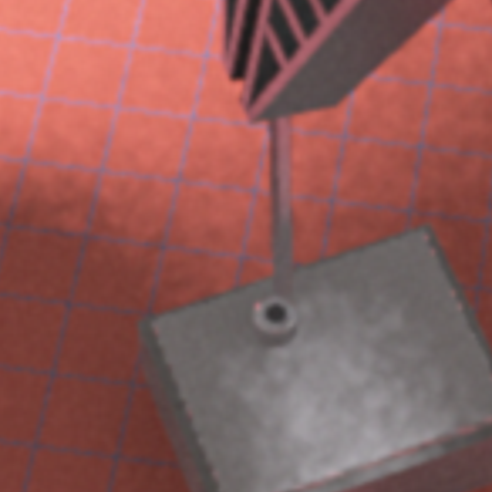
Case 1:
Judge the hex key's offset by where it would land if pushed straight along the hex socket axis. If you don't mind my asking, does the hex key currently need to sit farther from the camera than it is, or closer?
closer
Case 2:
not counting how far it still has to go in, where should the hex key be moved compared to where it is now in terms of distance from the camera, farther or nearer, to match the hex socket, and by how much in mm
nearer, 1.9 mm
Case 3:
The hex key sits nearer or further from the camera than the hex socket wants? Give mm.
Further, 1.9 mm.
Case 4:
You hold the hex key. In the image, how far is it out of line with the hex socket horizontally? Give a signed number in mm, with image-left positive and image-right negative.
-1.4 mm
